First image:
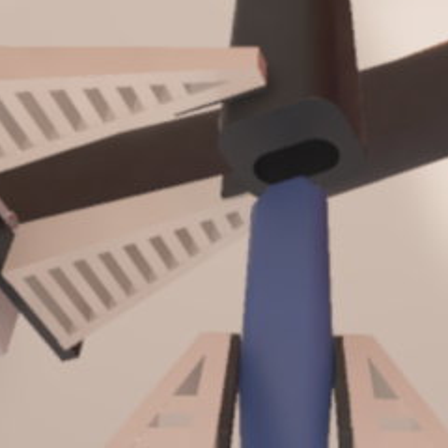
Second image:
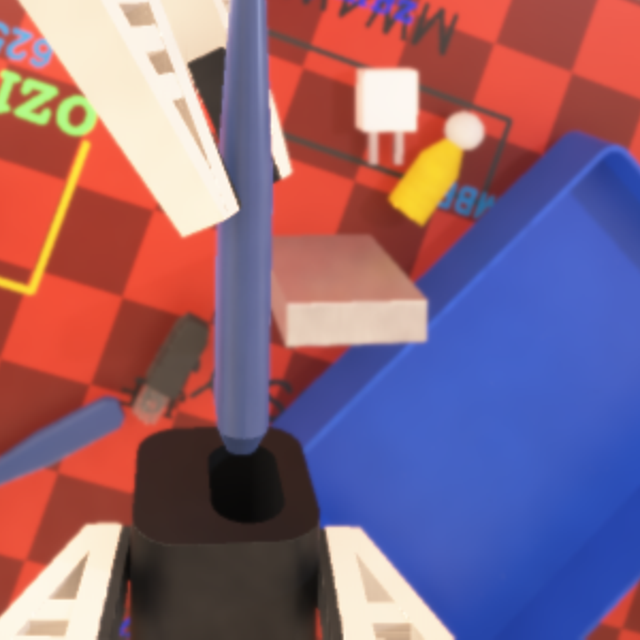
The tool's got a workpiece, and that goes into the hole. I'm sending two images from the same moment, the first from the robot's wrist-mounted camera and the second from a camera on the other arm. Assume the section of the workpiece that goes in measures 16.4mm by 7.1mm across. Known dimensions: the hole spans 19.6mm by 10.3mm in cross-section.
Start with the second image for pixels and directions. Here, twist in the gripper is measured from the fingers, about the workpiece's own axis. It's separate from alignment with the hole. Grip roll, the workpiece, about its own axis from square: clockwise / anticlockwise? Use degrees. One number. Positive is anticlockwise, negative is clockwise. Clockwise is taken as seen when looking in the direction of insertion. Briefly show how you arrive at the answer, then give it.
Across its leading end, its midline runs from (224, 435) to (254, 434)
Square in the fingers, that would run from (225, 432) to (253, 438)
So it's rolled about 25° anticlockwise
Final answer: +25
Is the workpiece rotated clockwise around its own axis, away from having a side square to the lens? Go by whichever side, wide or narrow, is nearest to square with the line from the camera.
No
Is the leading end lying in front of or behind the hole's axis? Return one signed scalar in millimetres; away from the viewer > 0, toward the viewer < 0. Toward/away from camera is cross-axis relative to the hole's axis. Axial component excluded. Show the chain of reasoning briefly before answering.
The second image: leading end at (239, 435), hole at (244, 479)
The first image: leading end at (289, 187), hole at (296, 162)
Let g be the gap along the axis, d the offset away from the second image's camera, and s the offset to the right in the second image
s ≈ -0.9 mm
In the second image it looks 5.5 mm out along the axis: 0.86 g + 0.52 d = 5.5
In the first image it looks -1.4 mm across the axis (right is positive): 0.95 d + 0.32 s = -1.4
Solving: g = 7.1 mm, d = -1.2 mm
Final answer: -1.2
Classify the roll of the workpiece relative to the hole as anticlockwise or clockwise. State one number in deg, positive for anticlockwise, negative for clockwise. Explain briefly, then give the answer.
Across its leading end, its midline runs from (224, 435) to (254, 434)
Matched to the hole, that would run from (224, 435) to (254, 434)
So it's rolled about 0°
Final answer: 0
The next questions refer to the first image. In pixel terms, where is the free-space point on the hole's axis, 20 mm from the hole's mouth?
(295, 245)
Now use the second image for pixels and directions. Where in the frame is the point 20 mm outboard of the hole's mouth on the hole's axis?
(248, 342)
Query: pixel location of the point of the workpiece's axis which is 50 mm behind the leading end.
(245, 86)
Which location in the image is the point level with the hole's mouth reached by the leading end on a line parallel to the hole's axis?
(238, 484)
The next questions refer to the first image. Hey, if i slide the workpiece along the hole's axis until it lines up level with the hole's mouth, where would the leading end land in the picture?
(289, 160)
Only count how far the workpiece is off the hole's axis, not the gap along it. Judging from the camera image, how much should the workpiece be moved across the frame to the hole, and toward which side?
1.4 mm toward the right
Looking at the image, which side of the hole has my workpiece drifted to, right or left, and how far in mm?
Left, 1.4 mm
